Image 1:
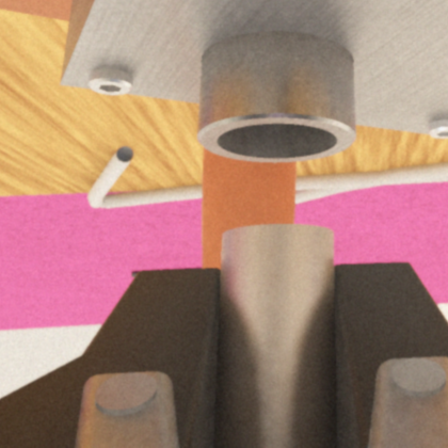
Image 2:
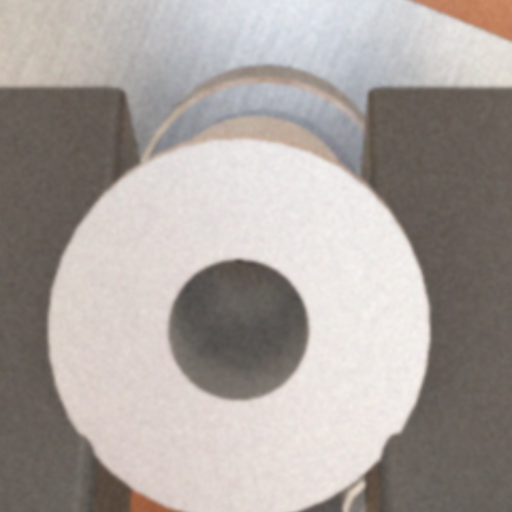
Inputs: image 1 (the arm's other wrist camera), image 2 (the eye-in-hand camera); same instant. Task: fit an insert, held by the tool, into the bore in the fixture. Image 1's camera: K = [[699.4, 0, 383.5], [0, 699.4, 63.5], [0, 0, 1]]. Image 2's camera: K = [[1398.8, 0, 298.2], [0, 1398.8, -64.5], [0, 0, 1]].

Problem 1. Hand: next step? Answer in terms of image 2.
Move the insert 1.6 mm down in the image. Then slide it straight in.
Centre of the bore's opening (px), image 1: (277,142)
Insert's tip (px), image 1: (278,234)
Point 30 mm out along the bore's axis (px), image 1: (274,415)
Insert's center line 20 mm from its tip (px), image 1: (276,422)
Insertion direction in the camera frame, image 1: [-0.05, -0.92, 0.39]
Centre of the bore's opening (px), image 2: (263,208)
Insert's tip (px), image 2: (255,215)
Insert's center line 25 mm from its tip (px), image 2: (240,318)
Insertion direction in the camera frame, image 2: [0.00, 0.00, 1.00]
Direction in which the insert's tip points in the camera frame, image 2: [0.00, 0.00, 1.00]
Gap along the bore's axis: 10.8 mm
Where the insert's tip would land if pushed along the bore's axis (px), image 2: (260,186)
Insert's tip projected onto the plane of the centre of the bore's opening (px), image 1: (279,146)
